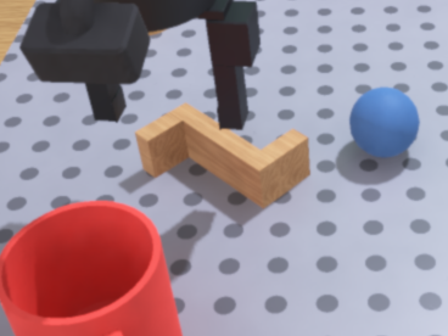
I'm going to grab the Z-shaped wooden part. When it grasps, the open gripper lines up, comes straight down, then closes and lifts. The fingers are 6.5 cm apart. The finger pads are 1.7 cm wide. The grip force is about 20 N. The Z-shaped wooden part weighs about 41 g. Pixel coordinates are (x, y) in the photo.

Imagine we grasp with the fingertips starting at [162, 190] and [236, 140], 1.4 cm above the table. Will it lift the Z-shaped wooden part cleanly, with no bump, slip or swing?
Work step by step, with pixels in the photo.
Way in: clear.
The fingers overlap it by 1.9 cm from their tips.
Width at the pads: 1.4 cm
Once gripped, the pads press on it head-on.
Weight: about 41 g
Center of mass: [223, 153], 0.6 cm horizontally from the middle of where it's gripped
The pads can hold that.
Answer: Yes.
